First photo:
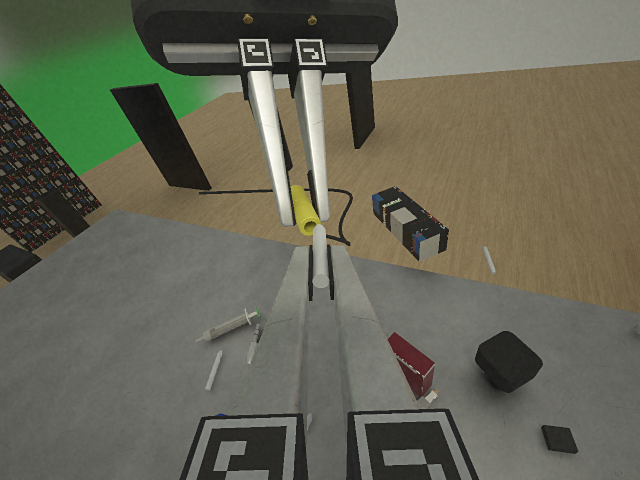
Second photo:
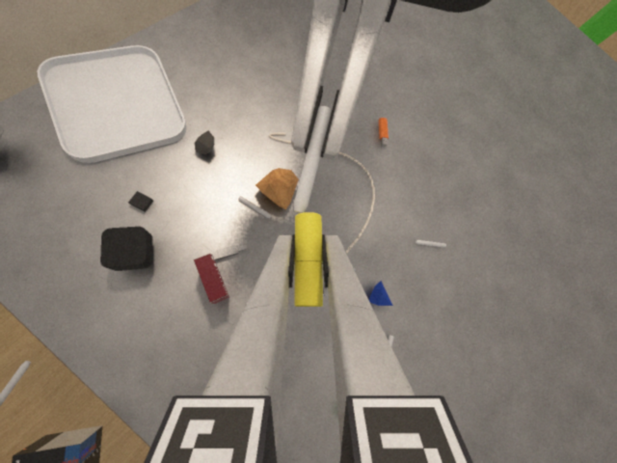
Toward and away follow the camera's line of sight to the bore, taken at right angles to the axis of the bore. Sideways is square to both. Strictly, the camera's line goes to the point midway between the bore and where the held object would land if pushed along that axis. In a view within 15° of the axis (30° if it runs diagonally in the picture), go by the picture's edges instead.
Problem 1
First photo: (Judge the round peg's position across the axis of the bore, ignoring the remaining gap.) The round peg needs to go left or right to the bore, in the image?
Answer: Left

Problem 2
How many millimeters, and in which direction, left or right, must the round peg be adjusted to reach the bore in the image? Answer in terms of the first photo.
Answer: 4.0 mm, left

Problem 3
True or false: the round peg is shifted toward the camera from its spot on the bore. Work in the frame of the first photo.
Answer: False

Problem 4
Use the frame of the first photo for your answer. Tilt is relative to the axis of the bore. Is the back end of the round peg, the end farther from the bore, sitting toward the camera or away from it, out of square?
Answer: Toward the camera

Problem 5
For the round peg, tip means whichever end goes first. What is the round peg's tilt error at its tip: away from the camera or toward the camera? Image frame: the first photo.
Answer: The tip is off by 14.7° away from the camera.

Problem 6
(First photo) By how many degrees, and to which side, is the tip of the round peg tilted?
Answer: 10.0° to the right

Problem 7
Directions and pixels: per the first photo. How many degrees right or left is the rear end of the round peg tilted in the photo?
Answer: 10.0° left.
